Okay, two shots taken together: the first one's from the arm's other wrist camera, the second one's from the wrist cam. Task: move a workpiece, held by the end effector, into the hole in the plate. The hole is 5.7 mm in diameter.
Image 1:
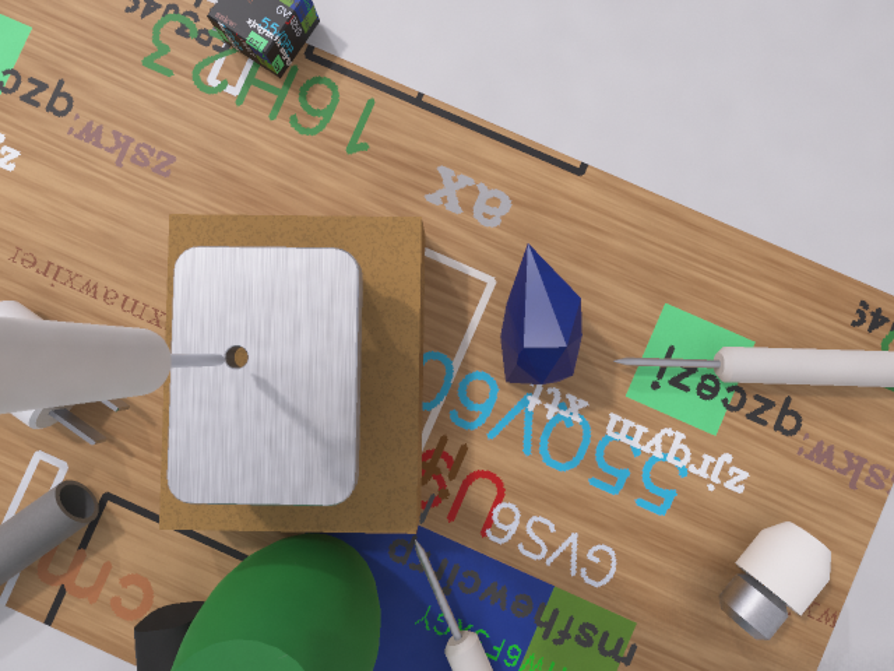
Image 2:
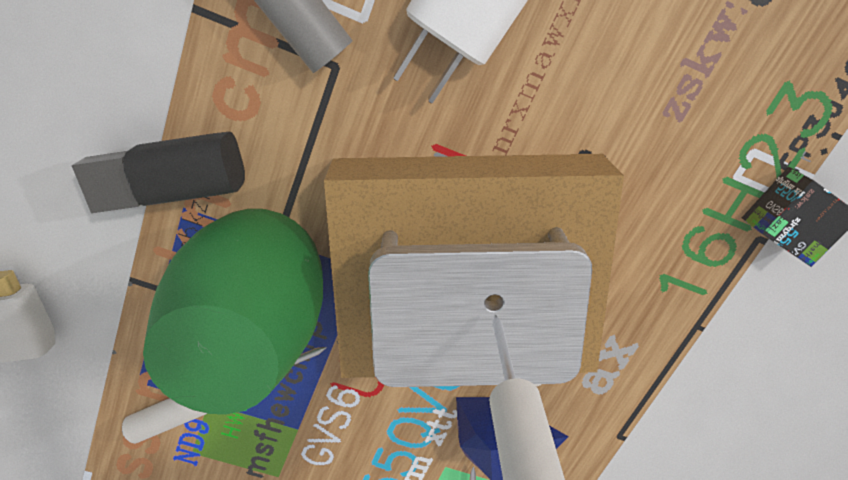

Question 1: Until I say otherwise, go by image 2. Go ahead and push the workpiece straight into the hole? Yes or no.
Yes. It's lined up and straight, so slide it straight in.
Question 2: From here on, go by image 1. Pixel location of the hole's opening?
(236, 357)
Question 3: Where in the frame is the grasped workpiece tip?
(225, 359)
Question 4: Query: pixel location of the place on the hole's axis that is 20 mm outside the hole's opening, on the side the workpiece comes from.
(198, 357)
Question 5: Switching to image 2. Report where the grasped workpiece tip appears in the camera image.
(495, 314)
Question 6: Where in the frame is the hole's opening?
(494, 303)
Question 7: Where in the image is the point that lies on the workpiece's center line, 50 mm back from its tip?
(525, 444)
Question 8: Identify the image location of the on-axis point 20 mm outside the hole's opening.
(503, 342)
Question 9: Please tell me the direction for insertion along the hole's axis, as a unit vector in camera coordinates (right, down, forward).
[-0.02, -0.42, 0.91]
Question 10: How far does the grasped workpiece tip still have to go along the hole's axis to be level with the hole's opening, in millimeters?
6 mm
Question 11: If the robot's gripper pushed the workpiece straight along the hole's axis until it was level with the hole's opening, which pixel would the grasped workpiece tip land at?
(492, 303)
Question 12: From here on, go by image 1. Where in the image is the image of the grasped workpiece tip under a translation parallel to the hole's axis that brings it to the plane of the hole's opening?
(236, 359)
